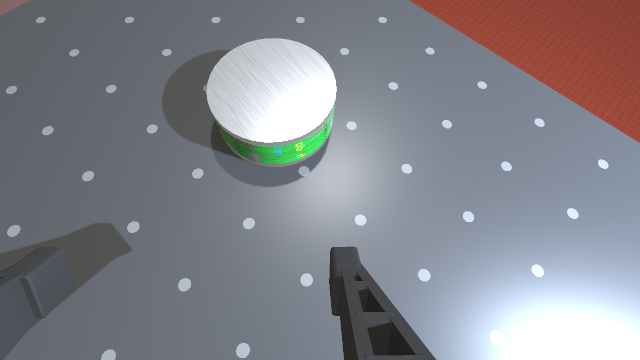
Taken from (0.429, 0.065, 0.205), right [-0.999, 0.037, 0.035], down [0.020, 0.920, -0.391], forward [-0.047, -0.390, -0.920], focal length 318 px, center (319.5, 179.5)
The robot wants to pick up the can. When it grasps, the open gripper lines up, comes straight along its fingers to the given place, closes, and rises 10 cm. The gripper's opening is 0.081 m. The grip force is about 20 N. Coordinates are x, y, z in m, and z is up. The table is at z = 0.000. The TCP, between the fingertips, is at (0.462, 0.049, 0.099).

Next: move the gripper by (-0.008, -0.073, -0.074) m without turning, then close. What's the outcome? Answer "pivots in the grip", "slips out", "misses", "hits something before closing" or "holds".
misses
